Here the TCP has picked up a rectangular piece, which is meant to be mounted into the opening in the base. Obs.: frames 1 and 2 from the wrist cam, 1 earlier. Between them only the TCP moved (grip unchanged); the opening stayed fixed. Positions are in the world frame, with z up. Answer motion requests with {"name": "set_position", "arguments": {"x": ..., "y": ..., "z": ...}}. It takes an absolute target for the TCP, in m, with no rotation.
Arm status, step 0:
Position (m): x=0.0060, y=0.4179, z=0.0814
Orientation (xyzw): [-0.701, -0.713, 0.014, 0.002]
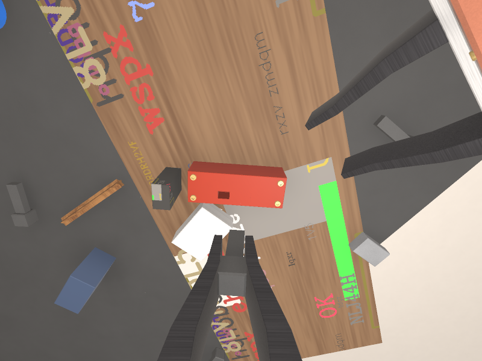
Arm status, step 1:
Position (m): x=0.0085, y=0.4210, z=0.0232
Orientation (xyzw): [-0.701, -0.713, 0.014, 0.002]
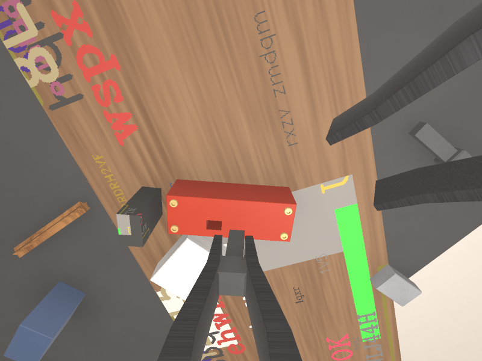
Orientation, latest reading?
[-0.701, -0.713, 0.014, 0.002]
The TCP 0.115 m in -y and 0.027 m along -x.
{"name": "set_position", "arguments": {"x": -0.0185, "y": 0.3060, "z": 0.0232}}
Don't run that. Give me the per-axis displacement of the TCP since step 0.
x=0.0025, y=0.0031, z=-0.0582
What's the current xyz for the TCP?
x=0.0085, y=0.4210, z=0.0232
